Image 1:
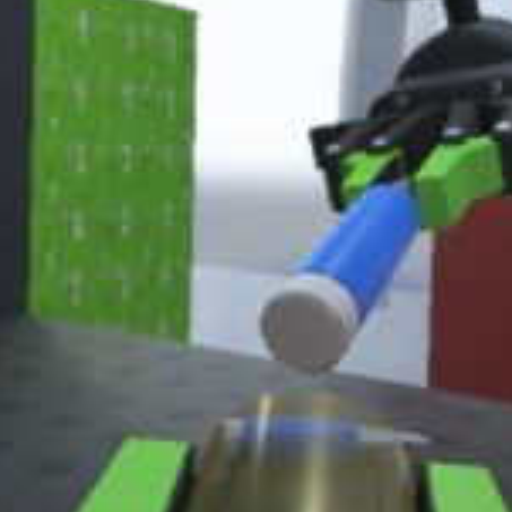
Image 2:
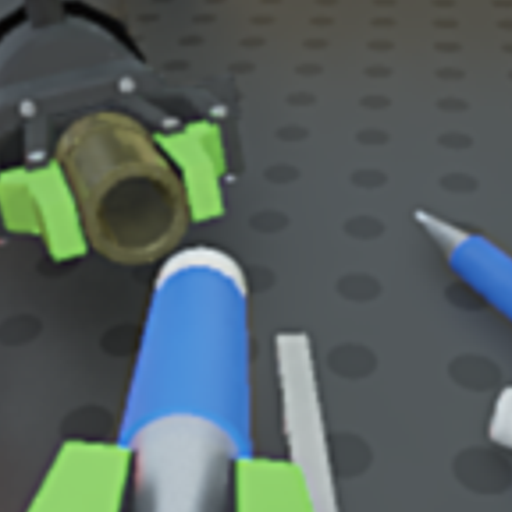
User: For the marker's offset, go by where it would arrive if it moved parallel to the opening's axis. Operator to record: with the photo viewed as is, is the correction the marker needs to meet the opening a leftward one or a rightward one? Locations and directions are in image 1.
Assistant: Rightward
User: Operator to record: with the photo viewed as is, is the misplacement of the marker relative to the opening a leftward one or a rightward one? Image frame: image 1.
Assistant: Leftward
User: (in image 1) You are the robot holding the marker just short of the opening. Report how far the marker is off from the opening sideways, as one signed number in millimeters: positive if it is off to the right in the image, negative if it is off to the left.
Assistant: -3 mm
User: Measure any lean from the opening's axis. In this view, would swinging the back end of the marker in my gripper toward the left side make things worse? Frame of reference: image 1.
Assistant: No
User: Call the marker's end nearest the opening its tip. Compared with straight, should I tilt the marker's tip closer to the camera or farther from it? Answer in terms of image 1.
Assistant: Closer to the camera.
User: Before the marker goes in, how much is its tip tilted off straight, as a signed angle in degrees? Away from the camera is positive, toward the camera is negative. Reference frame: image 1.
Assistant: +8°
